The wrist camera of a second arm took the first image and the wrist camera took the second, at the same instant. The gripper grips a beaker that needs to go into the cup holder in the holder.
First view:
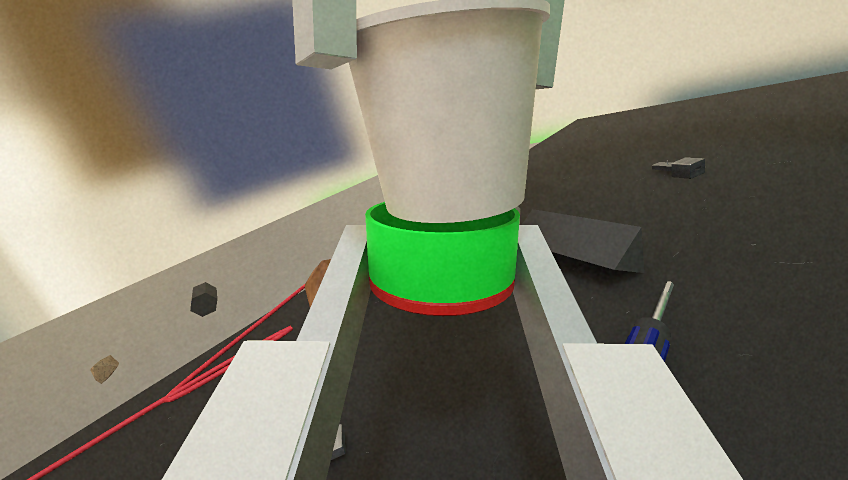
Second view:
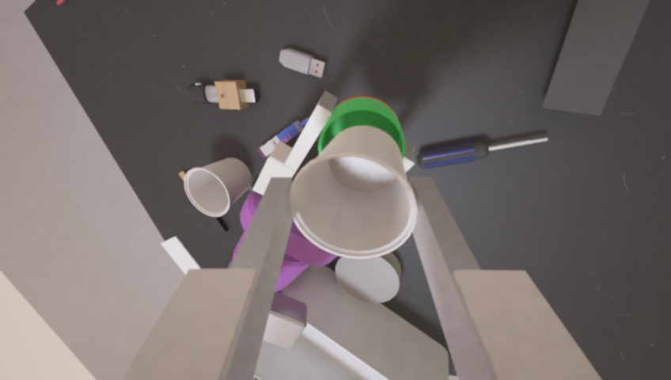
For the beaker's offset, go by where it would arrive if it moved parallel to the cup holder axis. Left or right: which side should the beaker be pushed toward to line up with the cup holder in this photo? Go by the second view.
left
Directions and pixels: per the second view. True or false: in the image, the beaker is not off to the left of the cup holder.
True
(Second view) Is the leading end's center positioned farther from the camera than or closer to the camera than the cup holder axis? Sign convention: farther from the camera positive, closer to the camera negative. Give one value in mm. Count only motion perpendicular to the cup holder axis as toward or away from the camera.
4.8
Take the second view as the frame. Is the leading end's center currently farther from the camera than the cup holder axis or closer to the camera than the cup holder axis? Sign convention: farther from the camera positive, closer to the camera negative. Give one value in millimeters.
4.8
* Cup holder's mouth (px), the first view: (441, 210)
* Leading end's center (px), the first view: (454, 199)
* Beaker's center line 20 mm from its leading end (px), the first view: (448, 131)
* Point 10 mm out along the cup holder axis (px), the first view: (442, 179)
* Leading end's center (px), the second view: (363, 161)
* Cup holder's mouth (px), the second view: (361, 150)
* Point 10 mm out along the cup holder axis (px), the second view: (361, 158)
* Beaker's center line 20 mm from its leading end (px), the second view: (358, 179)
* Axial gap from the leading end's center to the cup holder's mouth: 4.5 mm
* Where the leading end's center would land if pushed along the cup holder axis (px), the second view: (363, 158)
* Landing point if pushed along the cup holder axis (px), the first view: (453, 213)
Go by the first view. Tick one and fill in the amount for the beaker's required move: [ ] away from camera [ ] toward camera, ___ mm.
Away from camera, 3.3 mm
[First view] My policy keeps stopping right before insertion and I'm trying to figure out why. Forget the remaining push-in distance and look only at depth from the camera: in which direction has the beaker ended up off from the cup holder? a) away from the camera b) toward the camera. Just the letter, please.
b
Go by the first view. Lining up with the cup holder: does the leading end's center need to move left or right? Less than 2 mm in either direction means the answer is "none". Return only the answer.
Left
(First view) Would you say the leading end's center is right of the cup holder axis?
Yes
